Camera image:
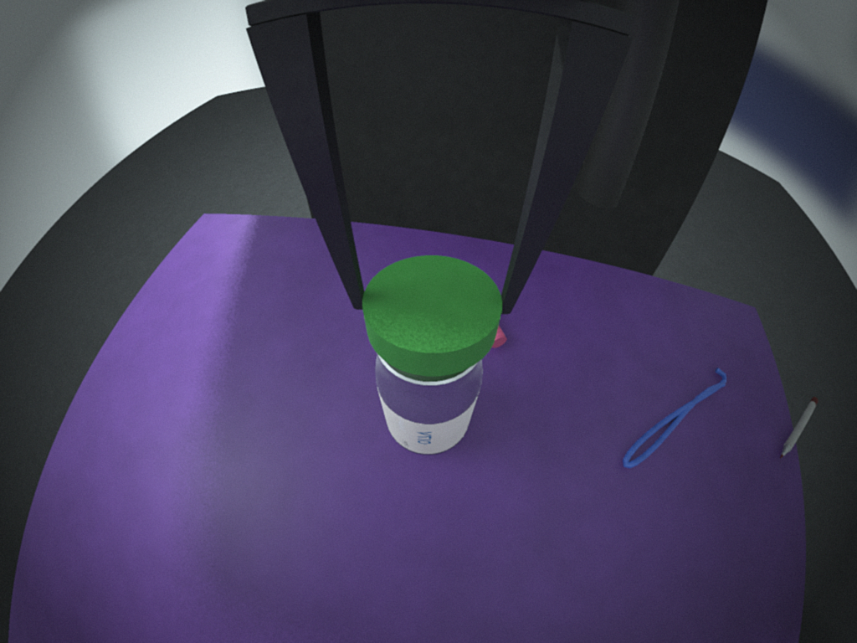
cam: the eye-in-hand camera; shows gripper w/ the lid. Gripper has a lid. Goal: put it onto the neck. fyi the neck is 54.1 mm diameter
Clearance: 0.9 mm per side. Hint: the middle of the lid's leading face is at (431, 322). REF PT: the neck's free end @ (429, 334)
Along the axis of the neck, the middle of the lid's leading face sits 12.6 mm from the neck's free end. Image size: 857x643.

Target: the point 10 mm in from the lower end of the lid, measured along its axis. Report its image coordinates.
(432, 306)

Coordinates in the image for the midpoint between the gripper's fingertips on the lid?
(432, 307)

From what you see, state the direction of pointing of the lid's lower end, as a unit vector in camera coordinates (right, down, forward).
[0.00, 0.66, 0.75]

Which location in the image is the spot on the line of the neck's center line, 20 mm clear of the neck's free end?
(430, 308)

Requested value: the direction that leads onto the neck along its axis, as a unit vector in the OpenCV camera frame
[-0.01, 0.59, 0.81]

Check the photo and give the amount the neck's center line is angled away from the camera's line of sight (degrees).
35

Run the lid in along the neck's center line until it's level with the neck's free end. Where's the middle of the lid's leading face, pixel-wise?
(431, 337)

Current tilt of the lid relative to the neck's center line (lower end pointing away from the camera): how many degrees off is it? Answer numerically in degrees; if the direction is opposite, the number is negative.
-5

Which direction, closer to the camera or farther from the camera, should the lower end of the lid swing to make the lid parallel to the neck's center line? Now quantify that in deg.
5° farther

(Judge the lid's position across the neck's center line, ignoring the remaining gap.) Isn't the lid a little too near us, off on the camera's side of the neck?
Yes

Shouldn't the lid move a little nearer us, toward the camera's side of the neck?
No

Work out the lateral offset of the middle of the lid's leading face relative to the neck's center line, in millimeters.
2.2
